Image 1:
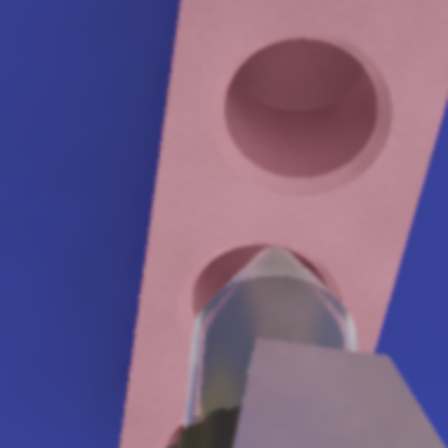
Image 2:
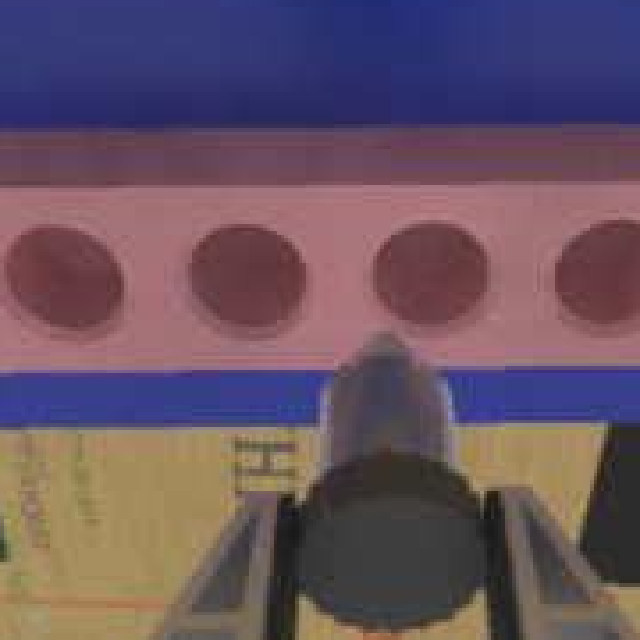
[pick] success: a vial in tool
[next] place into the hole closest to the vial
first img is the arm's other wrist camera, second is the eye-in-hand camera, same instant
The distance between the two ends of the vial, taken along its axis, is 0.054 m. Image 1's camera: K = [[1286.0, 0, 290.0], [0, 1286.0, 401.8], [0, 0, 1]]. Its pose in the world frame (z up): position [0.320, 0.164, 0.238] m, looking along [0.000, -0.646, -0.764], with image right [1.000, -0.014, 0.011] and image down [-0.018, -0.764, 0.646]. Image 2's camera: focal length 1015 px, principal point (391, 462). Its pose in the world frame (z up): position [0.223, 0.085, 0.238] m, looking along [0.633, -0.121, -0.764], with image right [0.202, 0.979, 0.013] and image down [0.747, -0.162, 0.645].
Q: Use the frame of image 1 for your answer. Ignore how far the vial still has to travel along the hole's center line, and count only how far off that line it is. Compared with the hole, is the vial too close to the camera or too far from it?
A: Too far
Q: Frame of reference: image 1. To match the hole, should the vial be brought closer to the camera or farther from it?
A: Closer
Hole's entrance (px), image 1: (301, 117)
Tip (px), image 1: (275, 262)
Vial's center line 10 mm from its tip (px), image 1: (274, 304)
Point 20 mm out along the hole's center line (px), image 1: (303, 188)
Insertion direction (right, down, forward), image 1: [-0.01, -0.65, 0.76]
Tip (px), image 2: (383, 343)
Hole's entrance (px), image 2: (431, 280)
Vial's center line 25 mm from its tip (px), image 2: (386, 432)
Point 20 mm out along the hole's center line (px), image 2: (435, 338)
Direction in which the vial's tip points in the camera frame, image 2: [-0.03, -0.64, 0.77]
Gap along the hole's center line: 25 mm
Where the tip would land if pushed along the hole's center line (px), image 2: (382, 270)
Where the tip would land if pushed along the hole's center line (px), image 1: (274, 169)
